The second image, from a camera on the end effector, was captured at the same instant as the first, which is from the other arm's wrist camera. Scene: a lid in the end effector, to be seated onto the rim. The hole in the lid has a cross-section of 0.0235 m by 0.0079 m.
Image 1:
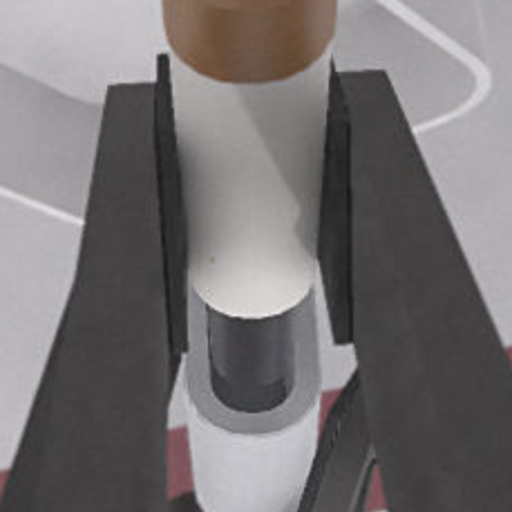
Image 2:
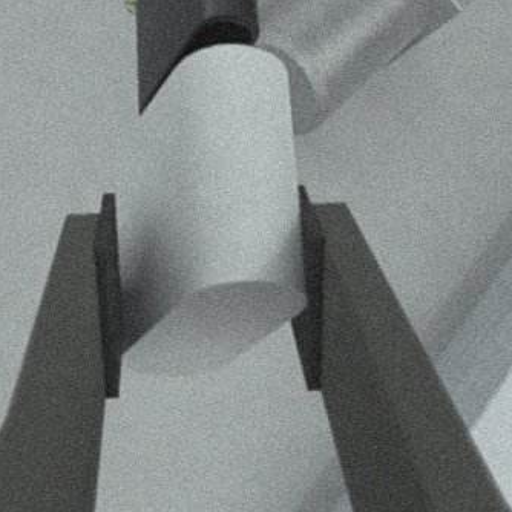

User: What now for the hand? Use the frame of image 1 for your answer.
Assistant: It's lined up and straight, so slide it straight on.
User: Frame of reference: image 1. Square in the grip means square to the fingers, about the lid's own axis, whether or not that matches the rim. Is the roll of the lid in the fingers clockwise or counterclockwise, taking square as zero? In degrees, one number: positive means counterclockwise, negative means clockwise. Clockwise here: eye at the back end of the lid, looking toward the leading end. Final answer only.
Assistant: -25
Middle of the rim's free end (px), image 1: (248,269)
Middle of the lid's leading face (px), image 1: (247,296)
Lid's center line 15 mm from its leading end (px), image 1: (248,363)
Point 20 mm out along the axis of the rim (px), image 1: (249,360)
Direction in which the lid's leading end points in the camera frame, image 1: [-0.05, -0.48, -0.88]
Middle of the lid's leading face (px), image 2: (197,116)
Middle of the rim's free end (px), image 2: (195,74)
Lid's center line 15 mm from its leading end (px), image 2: (203,233)
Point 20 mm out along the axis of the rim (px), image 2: (203,227)
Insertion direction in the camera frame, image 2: [-0.03, -0.94, 0.34]
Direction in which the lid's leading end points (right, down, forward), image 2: [-0.03, -0.94, 0.35]
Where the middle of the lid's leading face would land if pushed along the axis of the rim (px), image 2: (194,75)
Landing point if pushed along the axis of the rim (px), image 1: (247,268)
